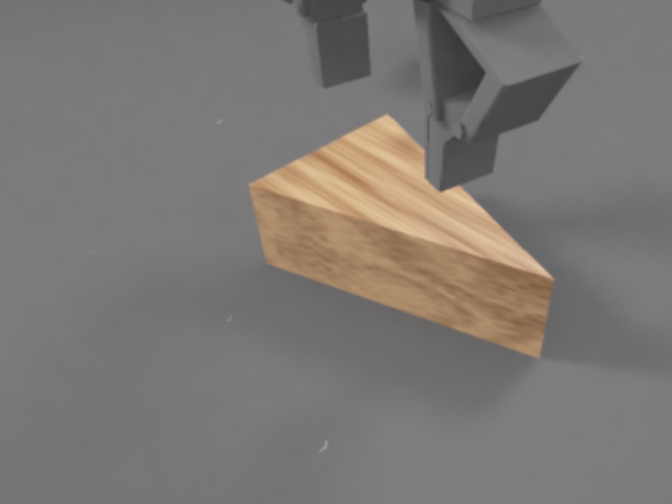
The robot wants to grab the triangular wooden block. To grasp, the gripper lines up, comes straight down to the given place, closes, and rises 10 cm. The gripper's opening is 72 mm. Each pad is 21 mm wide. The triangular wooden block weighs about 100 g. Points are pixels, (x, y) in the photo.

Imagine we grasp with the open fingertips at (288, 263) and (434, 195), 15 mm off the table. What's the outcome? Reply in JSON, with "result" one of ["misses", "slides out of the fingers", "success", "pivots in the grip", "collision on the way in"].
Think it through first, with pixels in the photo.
Way in: clear.
The fingers overlap it by 24 mm from their tips.
Width at the pads: 62 mm
Once gripped, the pads press on it about 20° from head-on.
Weight: about 100 g
Center of mass: (390, 226), 11 mm horizontally from the middle of where it's gripped
The pads can hold that.
Answer: {"result": "success"}
